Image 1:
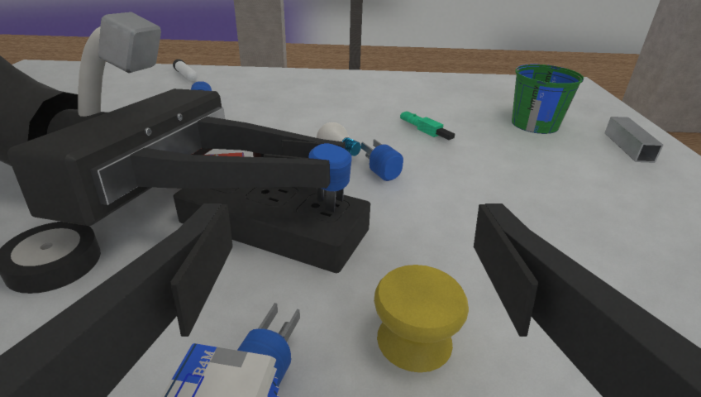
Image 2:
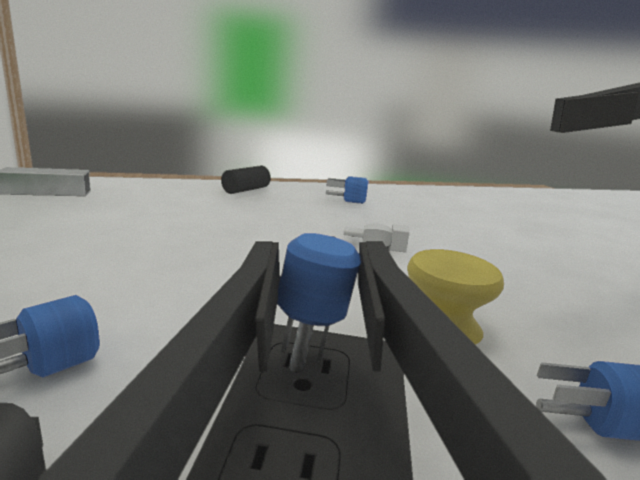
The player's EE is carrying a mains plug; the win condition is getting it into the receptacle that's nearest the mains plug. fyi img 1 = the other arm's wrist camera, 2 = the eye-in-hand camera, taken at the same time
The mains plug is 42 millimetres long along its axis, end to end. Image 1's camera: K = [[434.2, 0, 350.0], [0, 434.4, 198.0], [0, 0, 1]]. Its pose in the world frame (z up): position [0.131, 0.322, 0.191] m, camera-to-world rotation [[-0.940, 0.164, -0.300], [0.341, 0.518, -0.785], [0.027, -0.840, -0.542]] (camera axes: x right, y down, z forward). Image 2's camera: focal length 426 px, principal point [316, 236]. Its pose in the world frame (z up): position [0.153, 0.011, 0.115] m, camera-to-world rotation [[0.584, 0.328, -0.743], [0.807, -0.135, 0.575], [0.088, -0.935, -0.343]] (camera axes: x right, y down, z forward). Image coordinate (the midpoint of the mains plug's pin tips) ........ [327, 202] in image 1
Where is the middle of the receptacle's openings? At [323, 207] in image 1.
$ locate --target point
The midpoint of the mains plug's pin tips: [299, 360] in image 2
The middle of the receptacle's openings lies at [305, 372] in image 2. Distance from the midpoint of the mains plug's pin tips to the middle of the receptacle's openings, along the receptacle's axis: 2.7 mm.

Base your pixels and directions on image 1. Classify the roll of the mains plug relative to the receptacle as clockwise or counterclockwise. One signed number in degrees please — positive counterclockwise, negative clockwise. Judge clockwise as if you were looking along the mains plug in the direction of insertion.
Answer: -1
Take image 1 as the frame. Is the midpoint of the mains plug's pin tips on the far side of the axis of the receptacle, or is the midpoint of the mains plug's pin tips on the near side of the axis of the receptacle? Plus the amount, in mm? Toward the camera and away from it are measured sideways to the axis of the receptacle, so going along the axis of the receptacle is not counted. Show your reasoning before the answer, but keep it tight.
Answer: Image 1: tip at [327, 202], receptacle at [323, 207]
Image 2: tip at [299, 360], receptacle at [305, 372]
Let g be the gap along the axis, d the offset away from image 1's camera, and s the offset to the right in image 1
s ≈ 3.2 mm
In image 1 it looks 3.1 mm out along the axis: 0.83 g + 0.56 d = 3.1
In image 2 it looks -2.5 mm across the axis (right is positive): -0.93 d - 0.36 s = -2.5
Solving: g = 2.8 mm, d = 1.4 mm
Final answer: Far side, 1.4 mm
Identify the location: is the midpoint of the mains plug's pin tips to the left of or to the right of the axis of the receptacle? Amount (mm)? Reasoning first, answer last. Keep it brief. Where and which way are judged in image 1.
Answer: Tip at [327, 202], receptacle at [323, 207]
Gap along the axis ≈ 2.7 mm
Pushed straight in, it lands at [327, 206]
Its miss has a component of 4.6 px right
Scale that way ≈ 1.45 px/mm
Offset = 4.6 / 1.45 = 3.2 mm
Final answer: Right, 3.2 mm
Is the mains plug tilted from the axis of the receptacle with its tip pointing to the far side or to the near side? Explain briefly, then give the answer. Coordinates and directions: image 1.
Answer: Tip at [327, 202]
30 mm back along its center line: [329, 168]
If it were straight, that would be at [327, 164]
The difference has a component of 3.3 px to the near side
At about 0.74 px/mm, that's 3.3 / 0.74 = 4.5 mm
Its back end leans asin(4.5 / 30) = 9° that way, so its tip points to the far side
Final answer: Far side
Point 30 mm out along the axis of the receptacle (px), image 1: [322, 169]
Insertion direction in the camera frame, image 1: [-0.03, 0.84, 0.54]
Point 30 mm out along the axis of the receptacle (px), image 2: [313, 292]
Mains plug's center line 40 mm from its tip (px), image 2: [325, 249]
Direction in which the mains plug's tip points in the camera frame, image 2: [-0.21, 0.94, 0.25]
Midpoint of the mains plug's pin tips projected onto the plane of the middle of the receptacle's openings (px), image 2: [298, 367]
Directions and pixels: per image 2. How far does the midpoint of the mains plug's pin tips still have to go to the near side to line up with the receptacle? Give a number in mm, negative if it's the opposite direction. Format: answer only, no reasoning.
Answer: 2.4
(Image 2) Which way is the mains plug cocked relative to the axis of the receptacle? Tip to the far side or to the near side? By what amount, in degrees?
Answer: Near side, 5°
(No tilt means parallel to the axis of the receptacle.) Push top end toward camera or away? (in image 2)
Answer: toward
